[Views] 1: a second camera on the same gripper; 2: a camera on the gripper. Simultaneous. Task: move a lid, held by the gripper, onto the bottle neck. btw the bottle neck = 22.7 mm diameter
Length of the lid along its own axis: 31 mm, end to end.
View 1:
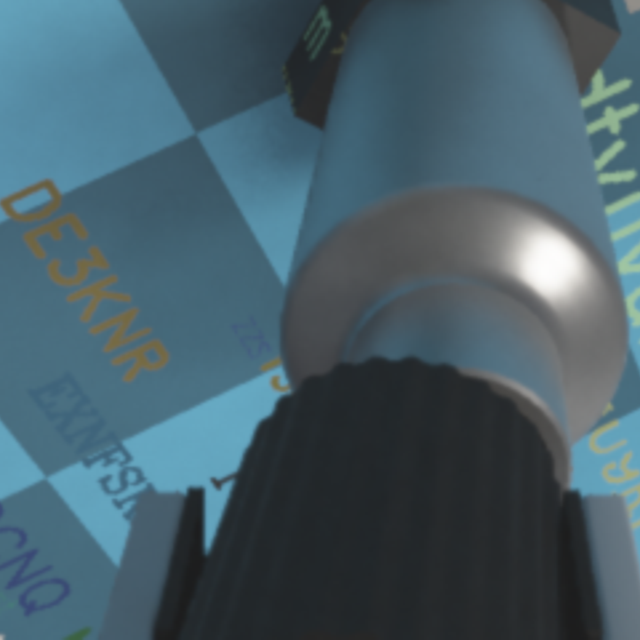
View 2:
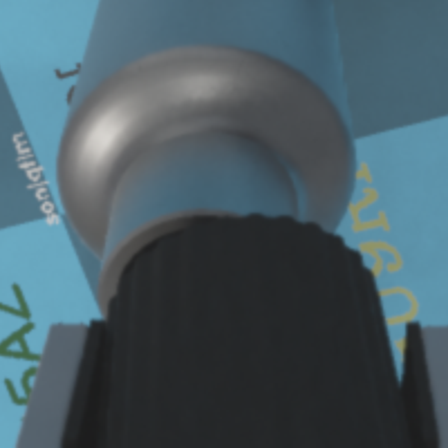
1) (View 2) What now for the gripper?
Tilt the lid's tail end 3° left and 3° toward the camera, pivoting on its leading end. Move the lid 4.8 mm left. Then guide it straight on.
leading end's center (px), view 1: (399, 501)
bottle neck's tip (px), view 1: (452, 474)
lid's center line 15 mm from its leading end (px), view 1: (379, 629)
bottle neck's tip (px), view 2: (201, 296)
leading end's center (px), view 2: (244, 321)
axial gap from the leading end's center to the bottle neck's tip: 3.7 mm
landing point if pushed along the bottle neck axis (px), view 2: (245, 295)
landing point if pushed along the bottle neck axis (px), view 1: (401, 472)
